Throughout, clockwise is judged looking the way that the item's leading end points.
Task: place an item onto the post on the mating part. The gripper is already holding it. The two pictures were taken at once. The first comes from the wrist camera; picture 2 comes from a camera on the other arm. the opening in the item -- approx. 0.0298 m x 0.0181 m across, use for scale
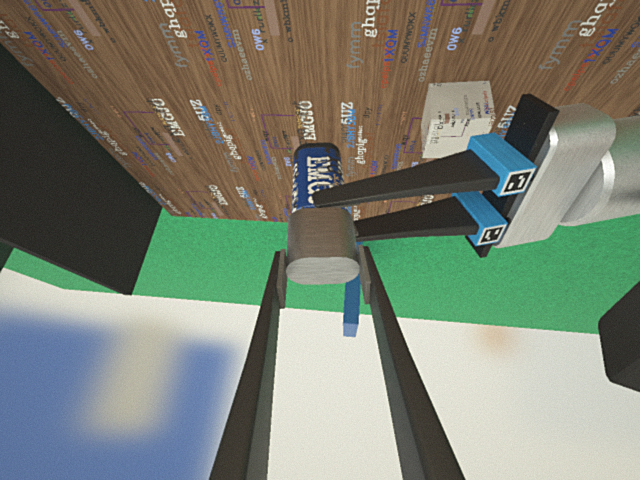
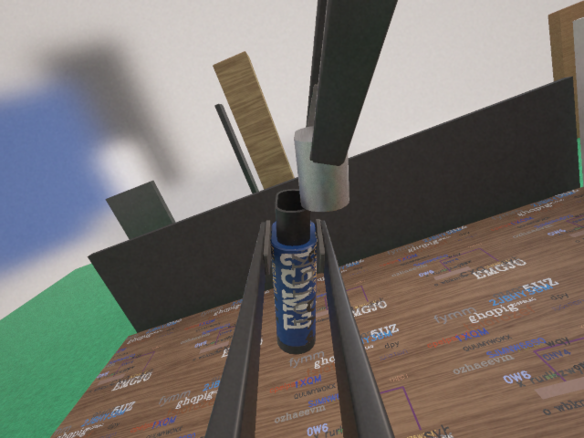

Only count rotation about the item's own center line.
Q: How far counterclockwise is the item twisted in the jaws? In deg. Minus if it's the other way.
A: -3

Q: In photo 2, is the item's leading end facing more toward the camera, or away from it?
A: Away
